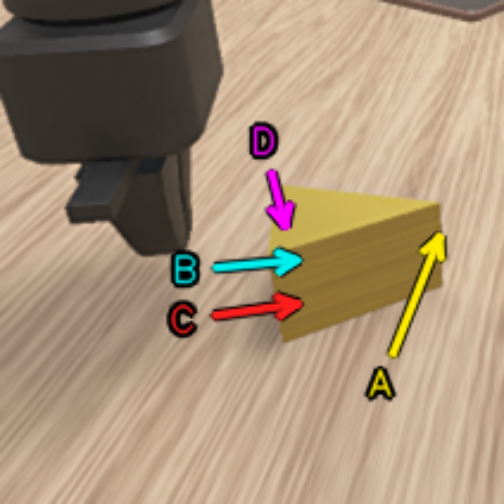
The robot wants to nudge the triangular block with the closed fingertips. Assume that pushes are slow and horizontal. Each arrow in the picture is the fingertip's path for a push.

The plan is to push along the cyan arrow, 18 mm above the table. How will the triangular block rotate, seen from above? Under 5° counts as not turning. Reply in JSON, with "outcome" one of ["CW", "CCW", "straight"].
{"outcome": "straight"}
